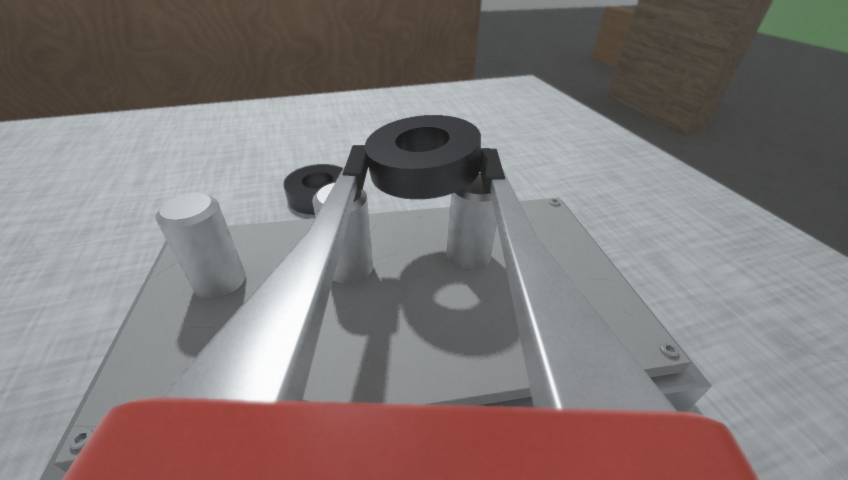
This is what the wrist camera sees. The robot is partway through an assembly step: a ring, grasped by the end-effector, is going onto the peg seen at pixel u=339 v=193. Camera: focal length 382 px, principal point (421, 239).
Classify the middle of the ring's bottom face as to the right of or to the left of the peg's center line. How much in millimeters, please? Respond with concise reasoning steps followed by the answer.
Lower end at (425, 168), peg at (339, 193)
Gap along the axis ≈ 2.6 mm
Pushed straight on, it lands at (425, 174)
Its miss has a component of 86.3 px to the right
Scale that way ≈ 2.53 px/mm
Offset = 86.3 / 2.53 = 34.1 mm
=> 34.1 mm right

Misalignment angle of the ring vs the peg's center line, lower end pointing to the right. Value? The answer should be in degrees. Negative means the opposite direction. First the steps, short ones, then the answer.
Lower end at (425, 168)
10 mm back along its center line: (423, 145)
If it were straight, that would be at (425, 145)
The difference has a component of 2.9 px to the left
At about 2.54 px/mm, that's 2.9 / 2.54 = 1.1 mm
Its tail end leans asin(1.1 / 10) = 6° that way, so its lower end points to the right
=> 6

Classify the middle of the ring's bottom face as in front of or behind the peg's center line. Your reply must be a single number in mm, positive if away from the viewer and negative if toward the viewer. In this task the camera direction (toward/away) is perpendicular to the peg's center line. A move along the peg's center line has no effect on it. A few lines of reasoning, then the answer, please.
Lower end at (425, 168), peg at (339, 193)
Gap along the axis ≈ 2.6 mm
Pushed straight on, it lands at (425, 174)
Its miss has a component of 16.3 px away from the viewer
Scale that way ≈ 1.33 px/mm
Offset = 16.3 / 1.33 = 12.3 mm
=> 12.3
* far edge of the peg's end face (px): (340, 182)
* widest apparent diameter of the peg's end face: 44 px
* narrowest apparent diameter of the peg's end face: 23 px
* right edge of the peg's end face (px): (361, 192)
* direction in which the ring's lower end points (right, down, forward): [0.09, 0.76, 0.65]
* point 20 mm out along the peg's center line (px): (332, 144)
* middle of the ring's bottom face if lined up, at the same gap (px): (338, 187)
